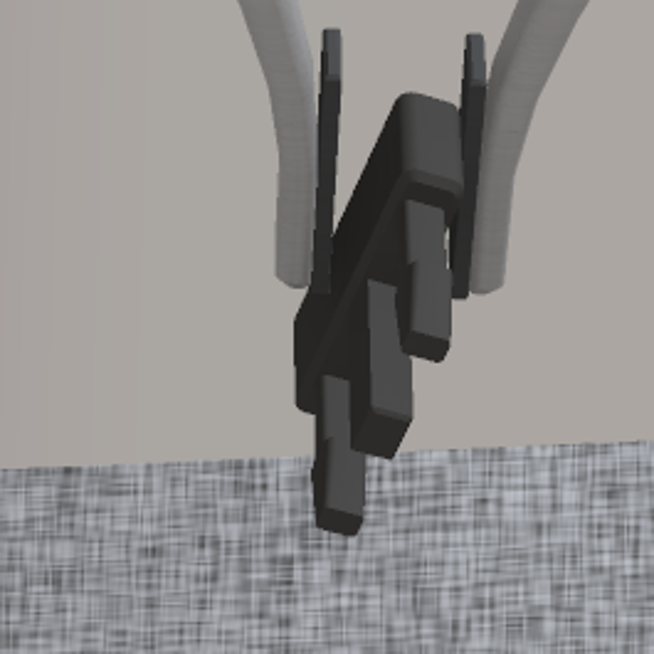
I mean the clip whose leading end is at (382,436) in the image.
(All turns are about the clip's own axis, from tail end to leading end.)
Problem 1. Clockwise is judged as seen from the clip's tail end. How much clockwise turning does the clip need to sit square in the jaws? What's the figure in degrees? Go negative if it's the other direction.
17
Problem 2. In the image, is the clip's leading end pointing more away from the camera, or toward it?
toward
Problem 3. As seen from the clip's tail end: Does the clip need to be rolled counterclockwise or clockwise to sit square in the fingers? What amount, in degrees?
17 deg clockwise
